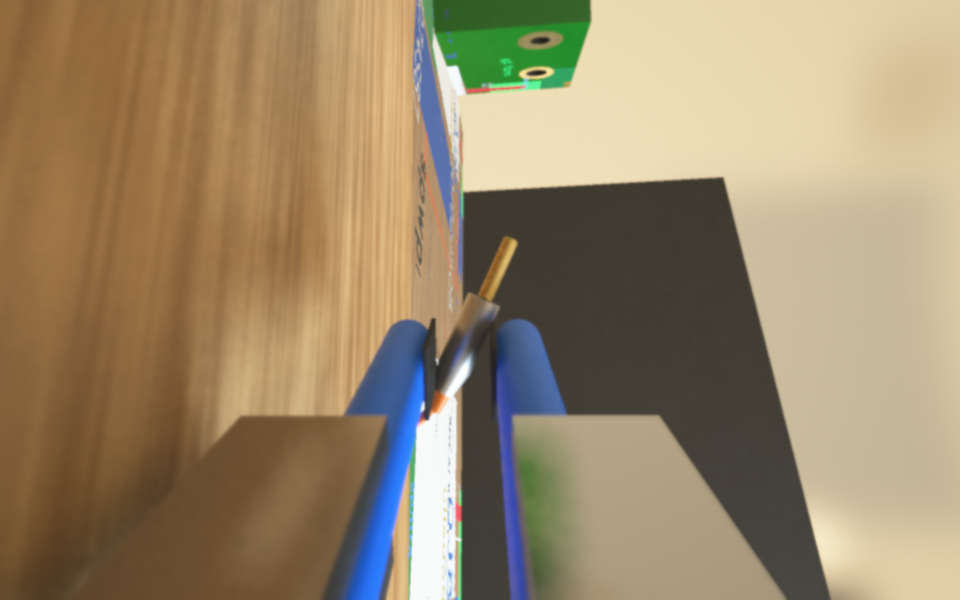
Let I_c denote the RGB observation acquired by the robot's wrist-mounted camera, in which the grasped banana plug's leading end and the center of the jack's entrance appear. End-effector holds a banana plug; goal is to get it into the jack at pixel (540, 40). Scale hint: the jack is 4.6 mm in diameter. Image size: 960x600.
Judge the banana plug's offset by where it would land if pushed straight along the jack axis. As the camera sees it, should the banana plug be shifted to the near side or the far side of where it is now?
the near side
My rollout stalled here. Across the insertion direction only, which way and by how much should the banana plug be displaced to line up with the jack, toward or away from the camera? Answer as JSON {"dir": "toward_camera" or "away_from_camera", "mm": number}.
{"dir": "toward_camera", "mm": 17}
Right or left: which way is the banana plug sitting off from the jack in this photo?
left
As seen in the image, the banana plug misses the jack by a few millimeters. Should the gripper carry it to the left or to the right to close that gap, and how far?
To the right, 9 mm
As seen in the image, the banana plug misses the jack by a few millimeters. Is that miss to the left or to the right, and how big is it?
To the left, 9 mm
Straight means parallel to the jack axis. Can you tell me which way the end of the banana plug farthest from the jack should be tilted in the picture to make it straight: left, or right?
Right
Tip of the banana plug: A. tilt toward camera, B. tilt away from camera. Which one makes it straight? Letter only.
A
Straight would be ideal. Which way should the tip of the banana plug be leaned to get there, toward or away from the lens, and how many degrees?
Toward the lens, 4.6°
